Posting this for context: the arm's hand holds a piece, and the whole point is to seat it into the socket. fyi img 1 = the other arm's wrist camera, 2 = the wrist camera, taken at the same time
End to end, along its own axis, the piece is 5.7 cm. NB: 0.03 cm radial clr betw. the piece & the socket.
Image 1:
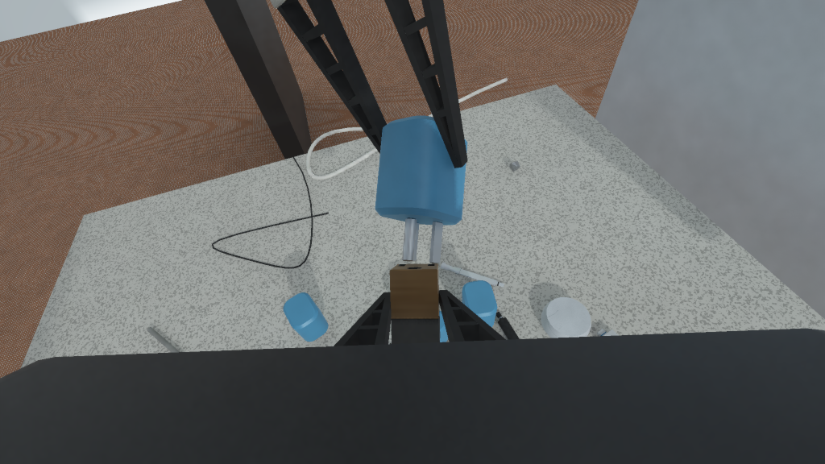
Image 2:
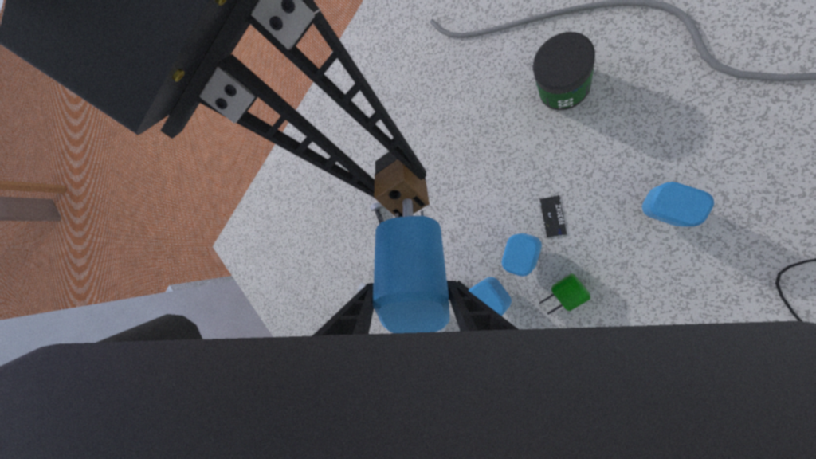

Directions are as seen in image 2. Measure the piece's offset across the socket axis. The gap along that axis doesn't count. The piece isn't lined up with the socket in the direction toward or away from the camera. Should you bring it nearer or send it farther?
Nearer

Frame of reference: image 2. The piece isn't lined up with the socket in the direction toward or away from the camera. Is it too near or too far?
Too far

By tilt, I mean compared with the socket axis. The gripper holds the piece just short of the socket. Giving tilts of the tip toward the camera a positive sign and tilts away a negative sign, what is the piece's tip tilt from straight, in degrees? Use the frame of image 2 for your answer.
+8°

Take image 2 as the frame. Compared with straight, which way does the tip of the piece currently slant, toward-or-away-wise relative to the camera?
Toward the camera

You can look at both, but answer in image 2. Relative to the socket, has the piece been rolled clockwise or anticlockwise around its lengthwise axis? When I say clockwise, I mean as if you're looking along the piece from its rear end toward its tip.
Clockwise

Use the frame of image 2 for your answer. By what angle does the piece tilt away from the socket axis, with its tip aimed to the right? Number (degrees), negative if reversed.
2

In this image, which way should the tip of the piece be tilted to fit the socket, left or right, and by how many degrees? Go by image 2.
Left, 2 degrees

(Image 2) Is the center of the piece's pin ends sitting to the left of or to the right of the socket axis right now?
Right

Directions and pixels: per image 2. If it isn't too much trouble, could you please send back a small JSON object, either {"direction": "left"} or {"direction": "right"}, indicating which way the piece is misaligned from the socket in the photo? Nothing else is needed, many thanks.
{"direction": "right"}
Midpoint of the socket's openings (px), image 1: (415, 266)
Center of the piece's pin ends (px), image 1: (415, 261)
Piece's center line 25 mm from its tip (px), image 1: (420, 203)
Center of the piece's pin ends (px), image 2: (408, 209)
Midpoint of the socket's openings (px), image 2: (402, 201)
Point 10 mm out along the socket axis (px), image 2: (403, 215)
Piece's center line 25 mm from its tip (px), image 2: (410, 251)
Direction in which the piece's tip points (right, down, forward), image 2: [-0.02, -0.80, 0.60]
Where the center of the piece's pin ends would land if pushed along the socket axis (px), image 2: (408, 207)
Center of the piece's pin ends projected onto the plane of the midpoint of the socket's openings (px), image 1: (415, 265)

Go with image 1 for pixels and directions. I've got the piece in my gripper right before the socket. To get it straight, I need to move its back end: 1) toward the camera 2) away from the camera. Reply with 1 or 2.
1

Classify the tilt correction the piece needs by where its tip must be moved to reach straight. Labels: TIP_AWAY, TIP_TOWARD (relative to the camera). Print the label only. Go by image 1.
TIP_AWAY

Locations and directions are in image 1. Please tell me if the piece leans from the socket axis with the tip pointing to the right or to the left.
Left
